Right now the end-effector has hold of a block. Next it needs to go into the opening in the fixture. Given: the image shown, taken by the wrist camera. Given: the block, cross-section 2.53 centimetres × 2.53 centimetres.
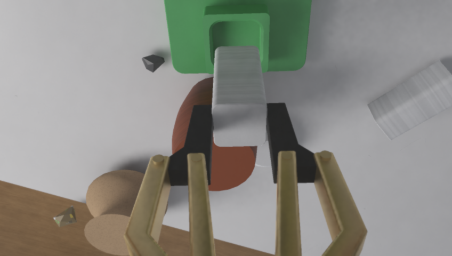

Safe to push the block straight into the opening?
Yes. It's lined up and straight, so push it straight in.

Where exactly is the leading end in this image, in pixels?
(237, 65)

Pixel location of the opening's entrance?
(236, 45)

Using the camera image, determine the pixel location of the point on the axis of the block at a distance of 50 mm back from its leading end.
(239, 115)

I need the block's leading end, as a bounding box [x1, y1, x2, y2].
[214, 45, 259, 84]

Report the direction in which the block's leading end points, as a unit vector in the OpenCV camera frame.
[0.00, -0.61, 0.79]

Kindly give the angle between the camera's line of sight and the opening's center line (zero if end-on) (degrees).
26°

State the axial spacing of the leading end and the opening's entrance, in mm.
24 mm

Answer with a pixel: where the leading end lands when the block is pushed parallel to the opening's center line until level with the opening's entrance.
(236, 47)

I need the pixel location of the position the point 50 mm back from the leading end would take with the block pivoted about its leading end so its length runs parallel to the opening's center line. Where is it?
(238, 115)
